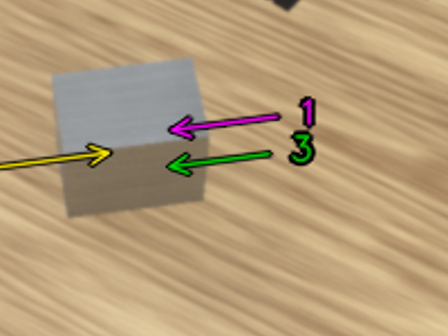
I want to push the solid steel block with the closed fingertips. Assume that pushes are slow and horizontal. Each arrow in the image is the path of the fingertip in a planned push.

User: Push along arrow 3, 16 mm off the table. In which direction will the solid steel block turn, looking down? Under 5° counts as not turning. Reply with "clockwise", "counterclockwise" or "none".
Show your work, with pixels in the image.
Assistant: The push goes from (269, 153) to (170, 166).
In the image, it goes mostly left.
The center of mass is at (129, 139).
The push's line passes below the center of mass.
Pushing left, below the center of mass, turns it clockwise.
Answer: clockwise
